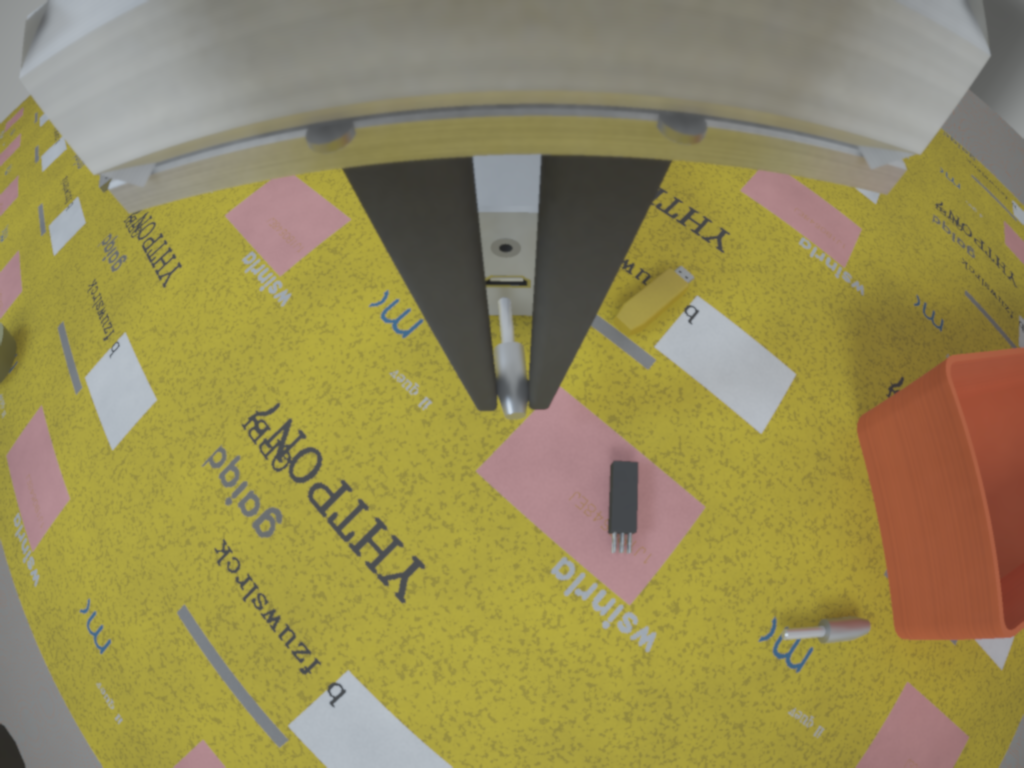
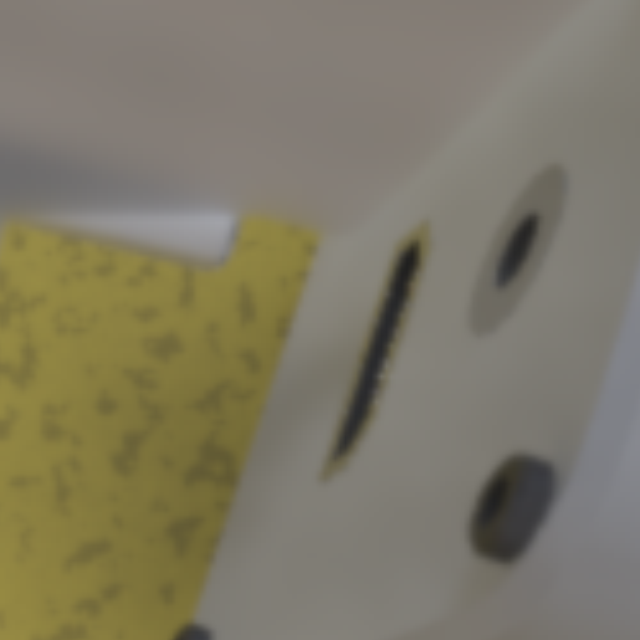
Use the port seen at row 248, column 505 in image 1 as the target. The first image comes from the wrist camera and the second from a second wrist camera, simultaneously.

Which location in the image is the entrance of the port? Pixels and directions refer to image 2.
(517, 251)
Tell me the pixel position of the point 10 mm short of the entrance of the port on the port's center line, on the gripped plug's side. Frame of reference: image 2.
(335, 187)
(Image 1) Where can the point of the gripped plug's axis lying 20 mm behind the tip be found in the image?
(509, 355)
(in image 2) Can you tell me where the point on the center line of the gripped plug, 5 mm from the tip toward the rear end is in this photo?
(144, 220)
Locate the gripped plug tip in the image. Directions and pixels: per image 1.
(504, 299)
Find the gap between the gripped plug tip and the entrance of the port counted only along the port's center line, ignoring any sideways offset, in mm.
11.9
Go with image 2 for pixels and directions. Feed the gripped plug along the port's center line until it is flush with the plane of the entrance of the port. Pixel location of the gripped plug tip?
(426, 310)
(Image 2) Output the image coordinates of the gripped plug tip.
(229, 240)
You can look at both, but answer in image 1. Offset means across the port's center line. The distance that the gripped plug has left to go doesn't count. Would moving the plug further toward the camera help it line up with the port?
Yes
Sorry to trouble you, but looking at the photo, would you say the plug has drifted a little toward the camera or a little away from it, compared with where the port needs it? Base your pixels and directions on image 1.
away
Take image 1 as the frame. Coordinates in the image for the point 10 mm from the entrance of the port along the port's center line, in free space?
(504, 273)
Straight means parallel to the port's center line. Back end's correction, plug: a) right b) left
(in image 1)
b
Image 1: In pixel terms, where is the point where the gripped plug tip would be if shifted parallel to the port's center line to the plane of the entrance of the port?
(505, 270)
